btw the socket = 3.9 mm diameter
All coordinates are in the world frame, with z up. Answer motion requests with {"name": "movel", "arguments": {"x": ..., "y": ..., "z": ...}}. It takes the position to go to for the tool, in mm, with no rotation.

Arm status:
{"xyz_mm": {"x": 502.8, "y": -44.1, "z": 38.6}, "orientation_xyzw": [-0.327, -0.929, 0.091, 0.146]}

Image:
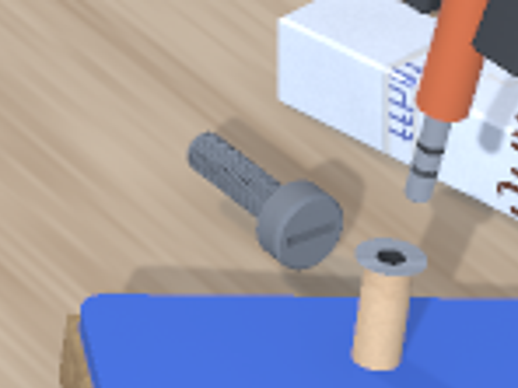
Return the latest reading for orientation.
[-0.327, -0.929, 0.091, 0.146]

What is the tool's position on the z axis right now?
38.6
